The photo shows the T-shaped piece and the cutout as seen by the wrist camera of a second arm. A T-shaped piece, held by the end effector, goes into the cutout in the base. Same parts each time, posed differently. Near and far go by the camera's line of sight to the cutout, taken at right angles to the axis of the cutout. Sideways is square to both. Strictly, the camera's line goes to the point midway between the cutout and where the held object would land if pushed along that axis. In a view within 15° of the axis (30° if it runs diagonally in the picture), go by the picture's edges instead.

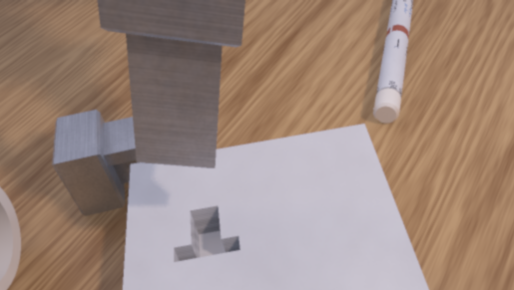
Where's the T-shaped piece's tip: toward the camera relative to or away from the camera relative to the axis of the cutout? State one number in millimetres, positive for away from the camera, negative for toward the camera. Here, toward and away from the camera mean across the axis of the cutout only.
4.6
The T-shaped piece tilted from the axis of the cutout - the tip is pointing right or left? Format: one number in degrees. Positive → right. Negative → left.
-15
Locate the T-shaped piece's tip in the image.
(179, 144)
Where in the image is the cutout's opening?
(205, 231)

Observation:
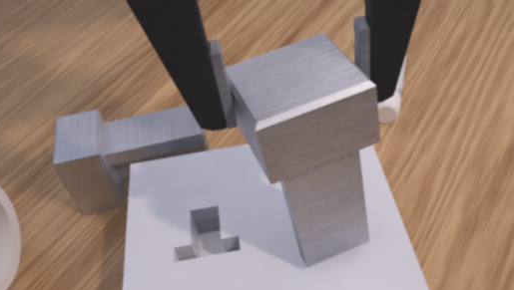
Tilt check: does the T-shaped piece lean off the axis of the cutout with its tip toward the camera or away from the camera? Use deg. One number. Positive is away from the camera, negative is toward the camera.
-3
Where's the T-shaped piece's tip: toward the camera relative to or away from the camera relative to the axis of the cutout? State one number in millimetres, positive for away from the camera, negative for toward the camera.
-11.6
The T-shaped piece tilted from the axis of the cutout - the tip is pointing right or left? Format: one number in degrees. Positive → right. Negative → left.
4
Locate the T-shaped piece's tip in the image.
(325, 234)
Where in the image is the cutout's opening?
(205, 231)

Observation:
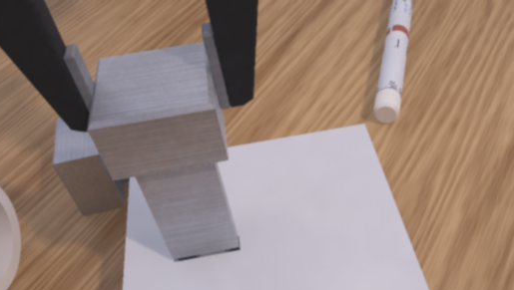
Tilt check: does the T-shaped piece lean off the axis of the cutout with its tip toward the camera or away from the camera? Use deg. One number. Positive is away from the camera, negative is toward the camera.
0
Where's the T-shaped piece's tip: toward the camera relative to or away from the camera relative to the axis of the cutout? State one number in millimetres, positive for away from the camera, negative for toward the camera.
0.0
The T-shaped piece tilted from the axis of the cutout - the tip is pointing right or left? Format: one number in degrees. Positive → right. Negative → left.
0
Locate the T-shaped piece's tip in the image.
(205, 230)
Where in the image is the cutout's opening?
(205, 231)

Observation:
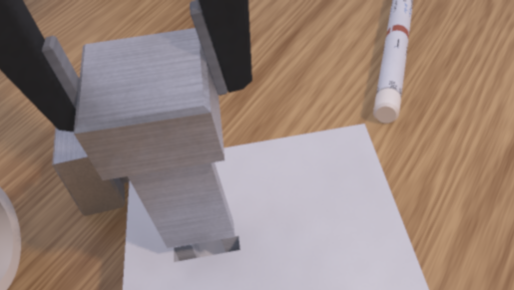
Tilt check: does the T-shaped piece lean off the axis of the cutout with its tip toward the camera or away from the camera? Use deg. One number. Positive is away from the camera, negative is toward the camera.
7
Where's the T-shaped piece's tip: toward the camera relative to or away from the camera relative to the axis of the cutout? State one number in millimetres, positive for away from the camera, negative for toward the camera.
0.0
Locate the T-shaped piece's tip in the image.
(200, 217)
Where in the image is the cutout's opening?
(205, 231)

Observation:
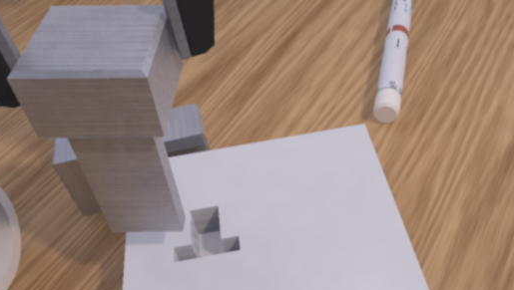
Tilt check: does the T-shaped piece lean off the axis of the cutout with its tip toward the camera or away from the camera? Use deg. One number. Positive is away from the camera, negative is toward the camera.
2
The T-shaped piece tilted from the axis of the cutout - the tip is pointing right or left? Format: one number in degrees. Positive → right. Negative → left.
-3
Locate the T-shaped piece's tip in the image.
(154, 208)
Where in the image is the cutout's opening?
(205, 231)

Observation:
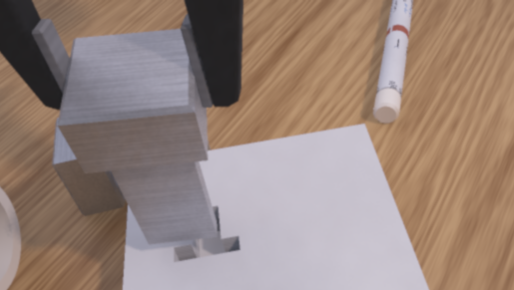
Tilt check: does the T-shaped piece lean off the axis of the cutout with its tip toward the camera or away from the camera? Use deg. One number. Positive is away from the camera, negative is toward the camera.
7
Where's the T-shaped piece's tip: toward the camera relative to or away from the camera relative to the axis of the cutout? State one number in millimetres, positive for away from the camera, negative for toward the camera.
2.6
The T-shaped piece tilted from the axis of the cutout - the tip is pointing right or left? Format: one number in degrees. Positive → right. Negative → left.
-1
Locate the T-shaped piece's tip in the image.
(184, 215)
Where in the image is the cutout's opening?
(205, 231)

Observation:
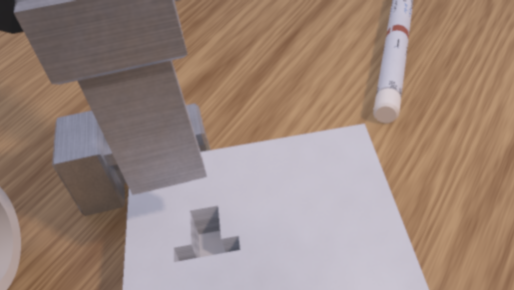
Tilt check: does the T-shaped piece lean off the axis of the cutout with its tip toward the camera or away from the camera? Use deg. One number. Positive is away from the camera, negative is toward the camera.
0
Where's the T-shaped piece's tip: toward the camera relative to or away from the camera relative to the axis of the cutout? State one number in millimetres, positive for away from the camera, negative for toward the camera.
3.8
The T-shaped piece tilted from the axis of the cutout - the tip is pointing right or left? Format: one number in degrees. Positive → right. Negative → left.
0
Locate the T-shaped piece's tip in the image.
(167, 164)
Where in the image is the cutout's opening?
(205, 231)

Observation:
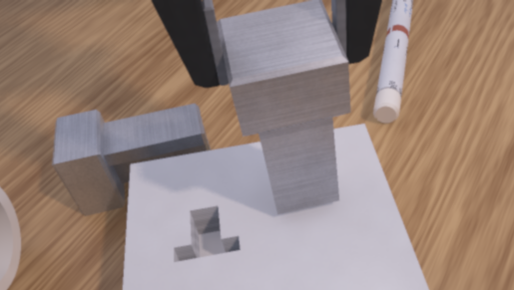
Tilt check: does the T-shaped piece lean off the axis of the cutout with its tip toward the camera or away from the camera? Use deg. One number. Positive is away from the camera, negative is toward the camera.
3
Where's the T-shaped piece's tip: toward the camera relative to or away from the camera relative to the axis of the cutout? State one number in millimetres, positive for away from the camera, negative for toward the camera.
7.1
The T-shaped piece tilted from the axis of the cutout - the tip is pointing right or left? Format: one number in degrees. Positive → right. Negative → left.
2
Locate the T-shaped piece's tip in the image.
(302, 187)
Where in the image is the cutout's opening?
(205, 231)
